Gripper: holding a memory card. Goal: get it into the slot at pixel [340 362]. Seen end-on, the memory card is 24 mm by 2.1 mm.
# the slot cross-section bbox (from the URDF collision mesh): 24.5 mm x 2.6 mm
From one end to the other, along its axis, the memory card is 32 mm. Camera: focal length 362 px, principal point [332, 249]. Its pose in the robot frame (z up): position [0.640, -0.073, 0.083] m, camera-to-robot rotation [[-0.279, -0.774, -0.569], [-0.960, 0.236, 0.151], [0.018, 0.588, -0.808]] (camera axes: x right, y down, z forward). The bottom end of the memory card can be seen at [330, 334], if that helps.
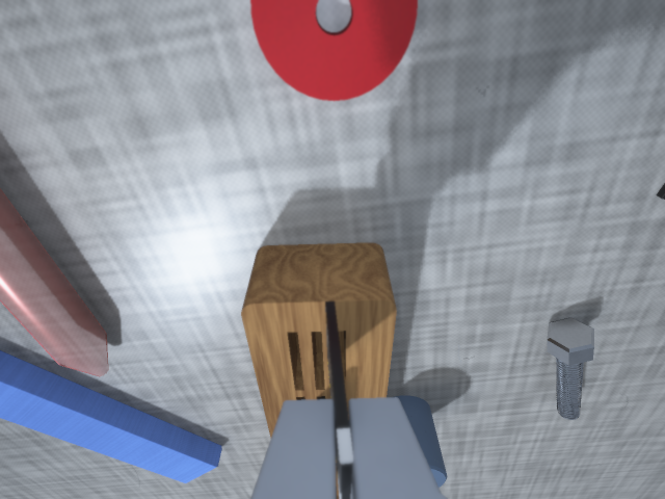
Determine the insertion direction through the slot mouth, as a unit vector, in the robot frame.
[0.00, 0.00, -1.00]

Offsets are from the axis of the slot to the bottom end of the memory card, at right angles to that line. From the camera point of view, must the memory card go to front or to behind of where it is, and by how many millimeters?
To behind, 14 mm

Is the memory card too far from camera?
No

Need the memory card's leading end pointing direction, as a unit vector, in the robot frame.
[0.09, 0.04, -0.99]

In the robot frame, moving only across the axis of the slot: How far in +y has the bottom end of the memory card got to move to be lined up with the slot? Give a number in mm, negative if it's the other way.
+1

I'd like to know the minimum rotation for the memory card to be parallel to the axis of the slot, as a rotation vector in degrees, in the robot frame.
[-2, 5, 0]

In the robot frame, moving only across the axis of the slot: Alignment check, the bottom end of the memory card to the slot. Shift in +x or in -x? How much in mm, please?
14 mm -x

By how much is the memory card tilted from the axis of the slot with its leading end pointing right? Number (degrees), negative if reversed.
-3.7

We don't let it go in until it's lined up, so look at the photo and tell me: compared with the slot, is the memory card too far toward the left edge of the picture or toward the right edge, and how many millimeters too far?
Toward the left edge, 2 mm

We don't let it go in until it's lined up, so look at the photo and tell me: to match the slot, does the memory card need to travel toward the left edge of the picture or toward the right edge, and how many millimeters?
Toward the right edge, 2 mm

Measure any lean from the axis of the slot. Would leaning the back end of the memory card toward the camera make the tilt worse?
No

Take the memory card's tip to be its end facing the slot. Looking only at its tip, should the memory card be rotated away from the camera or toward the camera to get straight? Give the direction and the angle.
Away from the camera, 4.5°
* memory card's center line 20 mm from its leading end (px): [339, 418]
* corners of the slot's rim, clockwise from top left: [335, 331], [345, 330], [345, 389], [336, 389]
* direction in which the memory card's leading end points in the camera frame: [-0.08, -0.65, 0.76]
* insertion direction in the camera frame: [-0.02, -0.59, 0.81]
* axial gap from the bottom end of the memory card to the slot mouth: 2 mm
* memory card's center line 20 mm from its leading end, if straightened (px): [332, 415]
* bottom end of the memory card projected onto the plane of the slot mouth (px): [330, 326]
